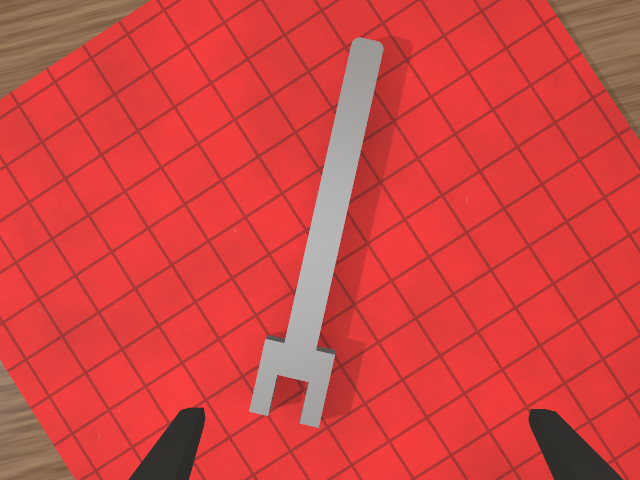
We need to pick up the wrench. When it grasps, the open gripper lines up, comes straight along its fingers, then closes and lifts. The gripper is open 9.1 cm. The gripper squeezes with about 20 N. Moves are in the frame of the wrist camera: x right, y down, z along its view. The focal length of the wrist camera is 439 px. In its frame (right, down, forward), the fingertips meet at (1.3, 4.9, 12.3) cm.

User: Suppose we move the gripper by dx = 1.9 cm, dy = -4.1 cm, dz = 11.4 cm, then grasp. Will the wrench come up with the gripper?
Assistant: Yes
